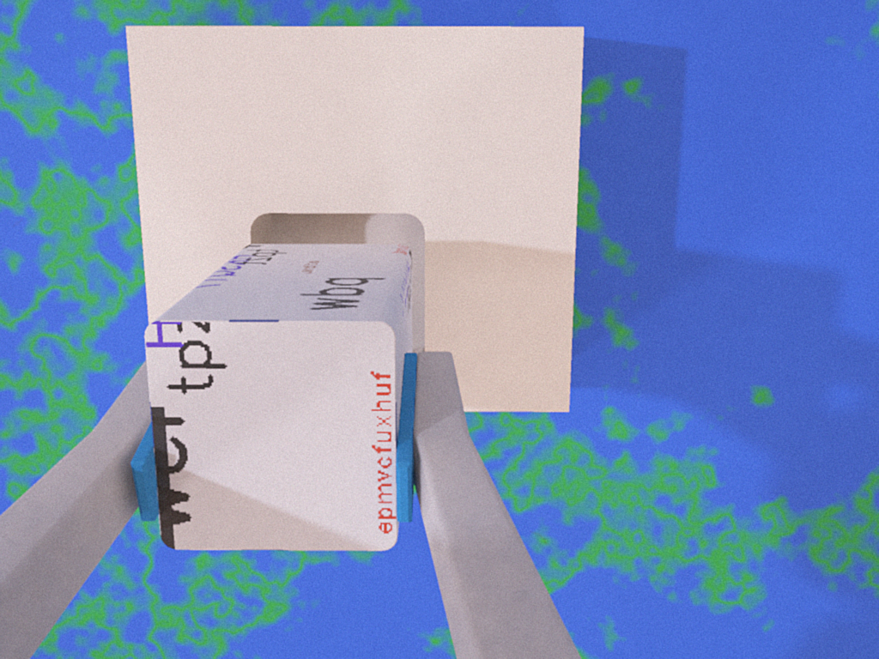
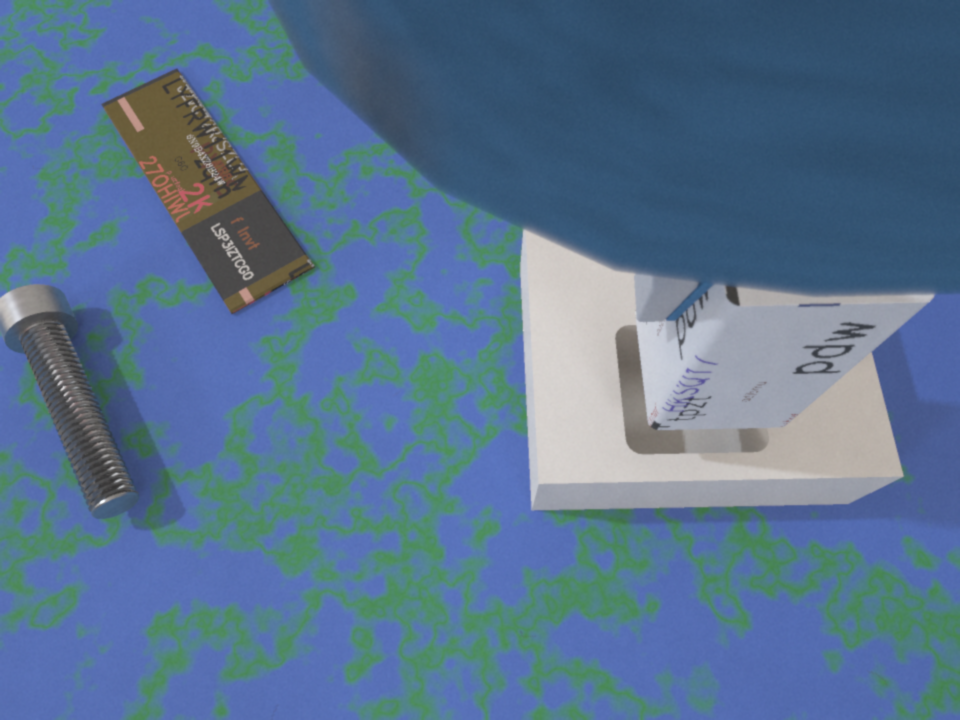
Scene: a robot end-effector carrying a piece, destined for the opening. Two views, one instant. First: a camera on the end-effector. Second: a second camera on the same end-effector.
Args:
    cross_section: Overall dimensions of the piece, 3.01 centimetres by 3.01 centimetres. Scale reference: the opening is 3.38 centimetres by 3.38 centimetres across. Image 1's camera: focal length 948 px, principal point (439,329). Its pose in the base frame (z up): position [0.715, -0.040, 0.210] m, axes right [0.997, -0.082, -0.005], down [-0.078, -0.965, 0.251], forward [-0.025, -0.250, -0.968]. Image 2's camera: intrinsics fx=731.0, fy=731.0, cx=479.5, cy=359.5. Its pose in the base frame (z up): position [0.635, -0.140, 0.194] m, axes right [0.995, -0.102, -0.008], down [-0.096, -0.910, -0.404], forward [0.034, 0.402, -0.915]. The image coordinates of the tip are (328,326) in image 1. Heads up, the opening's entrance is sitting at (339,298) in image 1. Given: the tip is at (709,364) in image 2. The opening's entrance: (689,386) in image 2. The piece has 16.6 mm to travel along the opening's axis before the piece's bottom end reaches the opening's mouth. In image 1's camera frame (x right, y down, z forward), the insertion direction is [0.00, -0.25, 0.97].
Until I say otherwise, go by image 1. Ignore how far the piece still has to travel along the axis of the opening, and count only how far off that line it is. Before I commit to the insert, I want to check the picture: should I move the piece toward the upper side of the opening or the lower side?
Move it toward the upper side in the picture.
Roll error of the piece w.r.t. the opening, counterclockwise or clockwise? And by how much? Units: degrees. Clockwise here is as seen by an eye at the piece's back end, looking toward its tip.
0 deg
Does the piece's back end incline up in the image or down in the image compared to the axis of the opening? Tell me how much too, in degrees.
0 deg
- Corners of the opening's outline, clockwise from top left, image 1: (249,212), (424,213), (425,380), (257,380)
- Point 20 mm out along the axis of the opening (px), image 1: (327,323)
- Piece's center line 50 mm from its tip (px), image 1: (282,422)
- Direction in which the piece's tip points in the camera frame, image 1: [0.01, -0.25, 0.97]
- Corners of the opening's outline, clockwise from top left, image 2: (613,325), (747,322), (771,451), (627,454)
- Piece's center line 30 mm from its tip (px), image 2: (754,299)
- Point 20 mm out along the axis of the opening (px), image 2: (713,352)
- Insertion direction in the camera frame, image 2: [0.01, 0.40, 0.91]
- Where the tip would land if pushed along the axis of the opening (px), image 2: (690,391)
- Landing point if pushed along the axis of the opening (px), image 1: (338,305)
